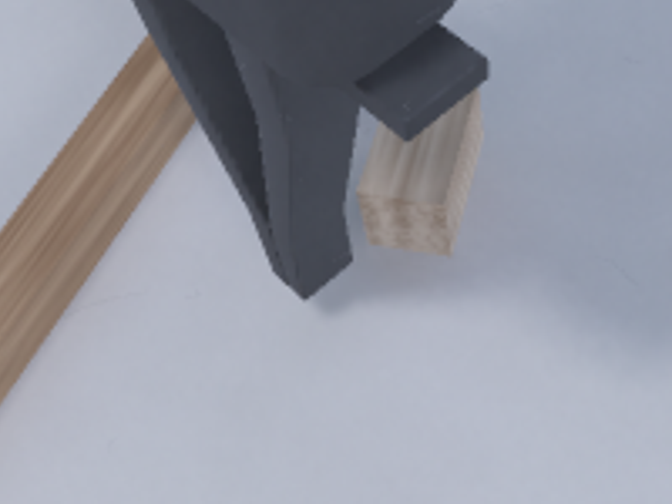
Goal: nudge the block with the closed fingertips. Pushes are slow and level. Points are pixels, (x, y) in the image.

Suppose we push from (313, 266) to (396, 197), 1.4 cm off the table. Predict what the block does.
It slides along with almost no turn.
